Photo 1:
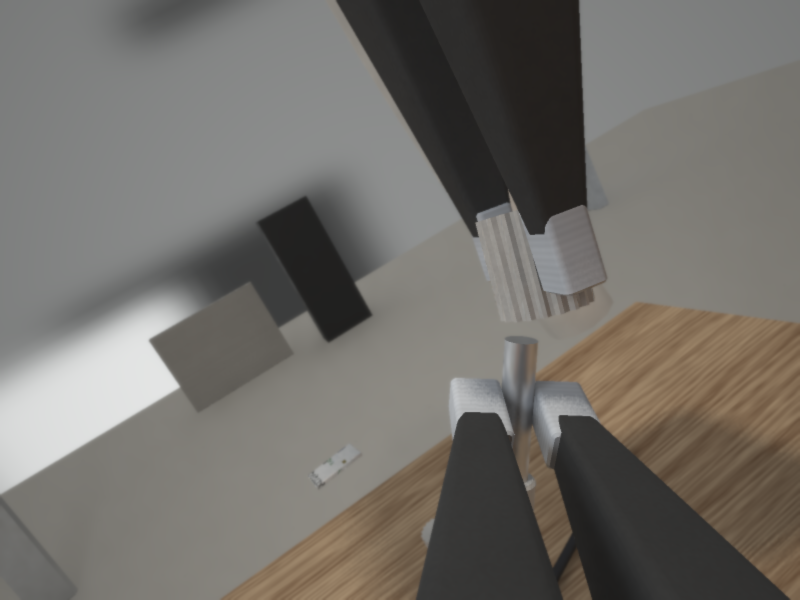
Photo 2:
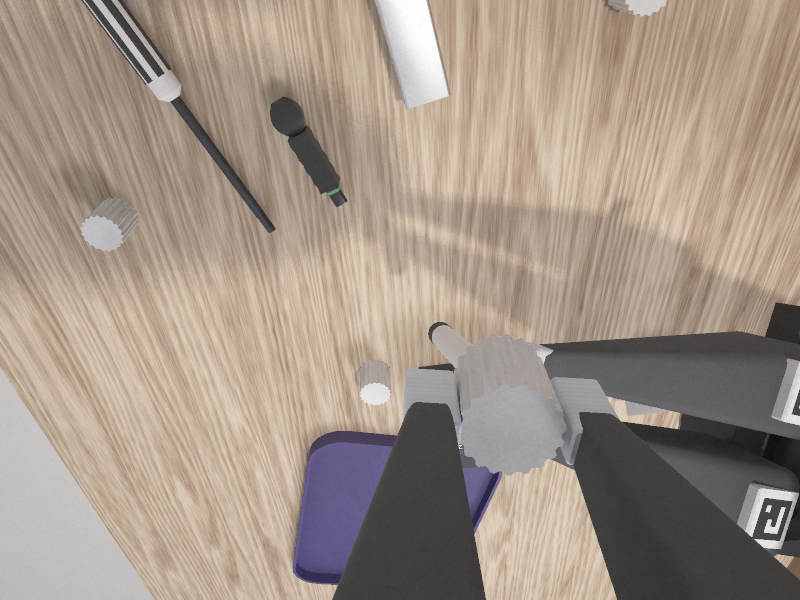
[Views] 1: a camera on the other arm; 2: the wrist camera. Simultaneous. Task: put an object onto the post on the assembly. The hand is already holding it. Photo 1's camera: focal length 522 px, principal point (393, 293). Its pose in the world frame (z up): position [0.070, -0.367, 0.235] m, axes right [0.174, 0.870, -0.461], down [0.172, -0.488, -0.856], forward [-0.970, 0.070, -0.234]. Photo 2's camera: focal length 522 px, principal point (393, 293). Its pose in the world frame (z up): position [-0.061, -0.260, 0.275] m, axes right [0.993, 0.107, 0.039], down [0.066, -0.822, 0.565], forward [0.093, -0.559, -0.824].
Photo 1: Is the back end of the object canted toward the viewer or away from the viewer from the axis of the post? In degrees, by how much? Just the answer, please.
away, 1°
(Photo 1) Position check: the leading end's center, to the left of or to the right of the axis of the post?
right
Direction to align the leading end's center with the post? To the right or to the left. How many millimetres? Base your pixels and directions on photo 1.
left, 4.4 mm
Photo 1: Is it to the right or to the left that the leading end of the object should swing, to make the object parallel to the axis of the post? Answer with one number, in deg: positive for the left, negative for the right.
18
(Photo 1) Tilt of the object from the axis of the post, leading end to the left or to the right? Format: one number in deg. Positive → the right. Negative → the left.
18
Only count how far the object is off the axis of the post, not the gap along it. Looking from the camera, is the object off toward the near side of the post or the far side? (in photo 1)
Far side
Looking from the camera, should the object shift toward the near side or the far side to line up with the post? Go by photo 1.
Near side
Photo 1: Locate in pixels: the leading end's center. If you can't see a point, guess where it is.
(546, 309)
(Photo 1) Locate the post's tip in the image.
(521, 339)
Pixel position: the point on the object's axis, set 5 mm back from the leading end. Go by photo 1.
(540, 285)
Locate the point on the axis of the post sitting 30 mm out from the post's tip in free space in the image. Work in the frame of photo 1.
(532, 180)
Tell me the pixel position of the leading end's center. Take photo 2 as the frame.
(498, 374)
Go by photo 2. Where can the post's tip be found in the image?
(516, 405)
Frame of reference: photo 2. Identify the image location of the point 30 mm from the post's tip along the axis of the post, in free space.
(573, 458)
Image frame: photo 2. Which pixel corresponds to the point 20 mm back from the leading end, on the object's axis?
(510, 428)
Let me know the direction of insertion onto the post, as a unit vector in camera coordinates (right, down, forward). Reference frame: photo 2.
[-0.09, -0.09, 0.99]
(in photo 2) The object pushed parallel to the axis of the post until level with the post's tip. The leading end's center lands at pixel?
(492, 369)
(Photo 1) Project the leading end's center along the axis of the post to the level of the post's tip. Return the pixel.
(544, 331)
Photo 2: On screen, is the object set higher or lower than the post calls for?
higher
